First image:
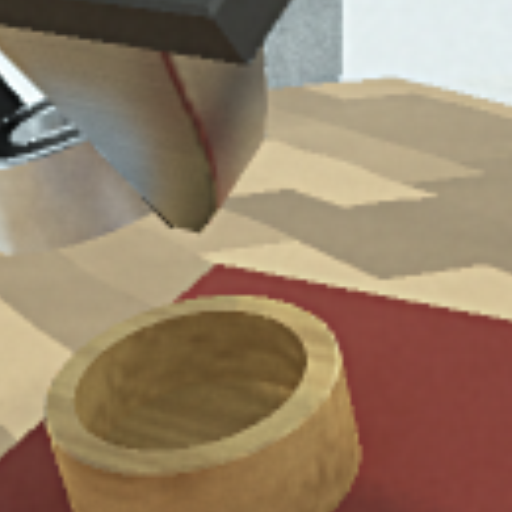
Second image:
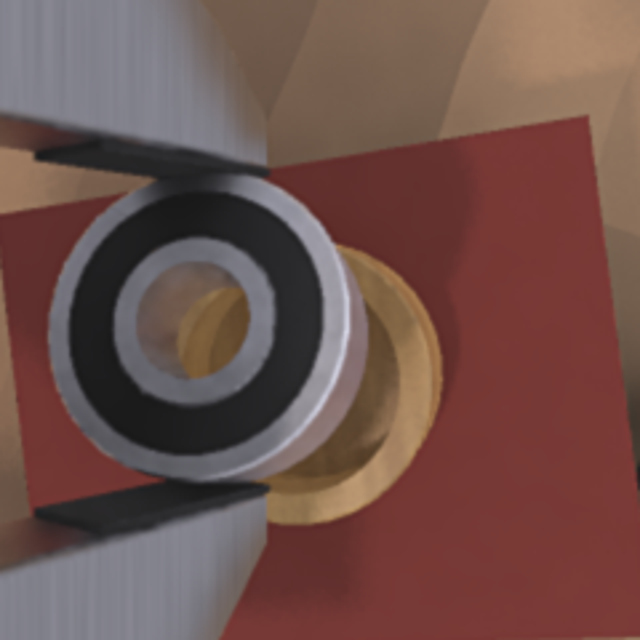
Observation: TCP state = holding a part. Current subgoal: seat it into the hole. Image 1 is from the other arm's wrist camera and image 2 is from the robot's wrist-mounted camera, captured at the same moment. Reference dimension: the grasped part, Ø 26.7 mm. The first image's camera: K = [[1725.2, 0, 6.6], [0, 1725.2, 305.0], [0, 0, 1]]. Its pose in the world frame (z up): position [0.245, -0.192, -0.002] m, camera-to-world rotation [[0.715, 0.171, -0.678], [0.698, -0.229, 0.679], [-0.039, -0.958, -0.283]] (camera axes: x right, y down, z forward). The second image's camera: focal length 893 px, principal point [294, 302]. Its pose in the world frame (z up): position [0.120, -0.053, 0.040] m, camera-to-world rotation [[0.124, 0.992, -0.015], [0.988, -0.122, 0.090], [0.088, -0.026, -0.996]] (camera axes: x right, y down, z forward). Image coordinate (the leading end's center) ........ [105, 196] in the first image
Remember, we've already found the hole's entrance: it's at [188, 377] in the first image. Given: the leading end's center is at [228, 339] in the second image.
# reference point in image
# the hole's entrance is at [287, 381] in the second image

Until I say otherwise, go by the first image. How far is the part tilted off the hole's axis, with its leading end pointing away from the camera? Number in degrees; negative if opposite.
-11

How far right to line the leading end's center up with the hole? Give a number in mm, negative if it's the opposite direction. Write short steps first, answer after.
Leading end at [105, 196], hole at [188, 377]
Gap along the axis ≈ 22.5 mm
Pushed straight in, it lands at [151, 362]
Its miss has a component of 31.9 px left
Scale that way ≈ 8.7 px/mm
Offset = 31.9 / 8.7 = 3.7 mm
Answer: 3.7

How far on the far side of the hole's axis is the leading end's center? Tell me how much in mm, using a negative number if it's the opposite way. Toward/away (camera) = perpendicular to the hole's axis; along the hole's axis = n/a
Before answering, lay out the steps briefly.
The first image: leading end at [105, 196], hole at [188, 377]
The second image: leading end at [228, 339], hole at [287, 381]
Let g be the gap along the axis, d the offset away from the first image's camera, and s the offset to the right in the first image
s ≈ -3.7 mm
In the first image it looks 21.6 mm out along the axis: 0.83 g + 0.55 d + 0.01 s = 21.6
In the second image it looks 3.7 mm out along the axis: 0.27 g - 0.83 d - 0.49 s = 3.7
Solving: g = 22.7 mm, d = 5.1 mm
Answer: 5.1
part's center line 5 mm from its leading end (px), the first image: [88, 156]
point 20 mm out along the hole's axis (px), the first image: [148, 227]
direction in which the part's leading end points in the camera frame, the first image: [0.39, 0.87, 0.31]
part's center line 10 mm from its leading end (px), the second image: [193, 319]
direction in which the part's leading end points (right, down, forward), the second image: [0.23, 0.21, 0.95]
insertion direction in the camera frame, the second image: [0.24, -0.02, 0.97]
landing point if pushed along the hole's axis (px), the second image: [288, 329]
